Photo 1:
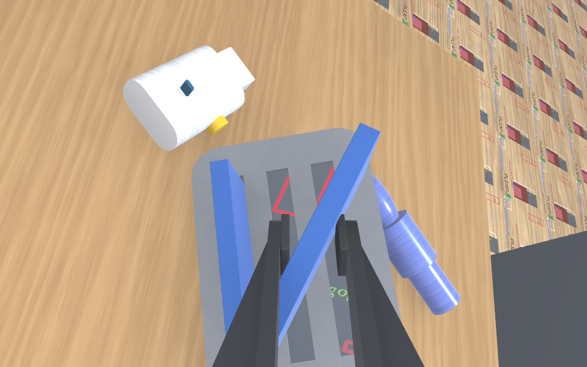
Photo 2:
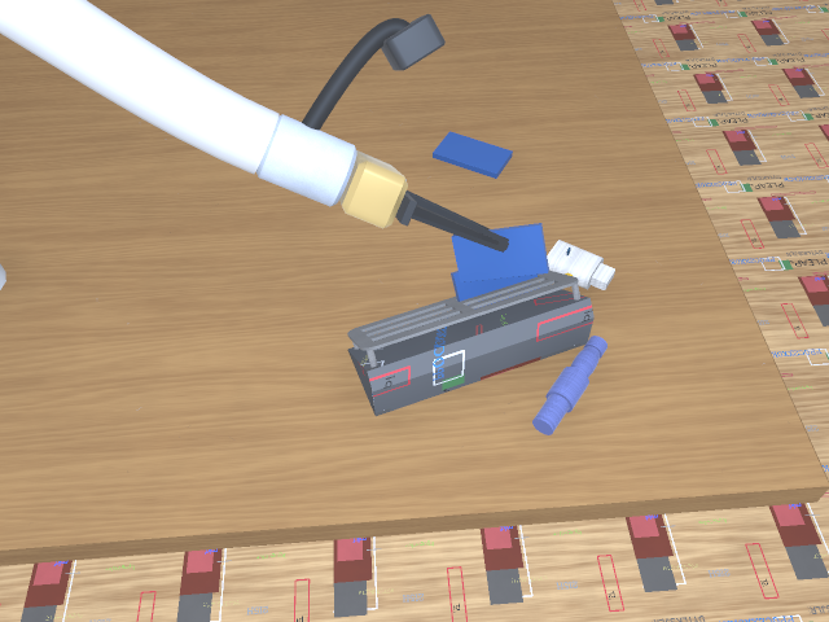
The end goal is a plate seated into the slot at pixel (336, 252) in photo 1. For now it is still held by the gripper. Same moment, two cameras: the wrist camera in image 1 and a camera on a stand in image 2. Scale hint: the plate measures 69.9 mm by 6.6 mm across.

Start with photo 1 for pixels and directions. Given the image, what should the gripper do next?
Swing the plate's tail end 5° to the left, pivoting on its leading end. Roll it 35° anticlockwise, as seen from its tail end. Shift the plate 8.0 mm to the right and 3.5 mm toward the top of the picture. Then slide it straight in.

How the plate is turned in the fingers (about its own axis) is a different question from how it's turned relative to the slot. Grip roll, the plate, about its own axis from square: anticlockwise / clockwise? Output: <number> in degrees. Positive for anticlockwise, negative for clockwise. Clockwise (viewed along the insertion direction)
-27
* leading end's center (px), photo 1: [313, 256]
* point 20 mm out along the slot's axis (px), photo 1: [335, 242]
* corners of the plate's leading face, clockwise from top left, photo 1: [347, 167], [364, 175], [274, 356], [256, 346]
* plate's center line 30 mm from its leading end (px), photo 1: [316, 237]
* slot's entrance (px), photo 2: [515, 294]
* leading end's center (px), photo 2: [504, 276]
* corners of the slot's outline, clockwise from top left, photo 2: [470, 307], [554, 280], [559, 281], [474, 309]
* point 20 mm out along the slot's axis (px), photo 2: [509, 269]
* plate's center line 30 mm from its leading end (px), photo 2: [497, 240]
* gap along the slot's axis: 14.1 mm
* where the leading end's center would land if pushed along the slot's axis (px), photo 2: [508, 293]
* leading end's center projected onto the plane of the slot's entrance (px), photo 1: [315, 262]
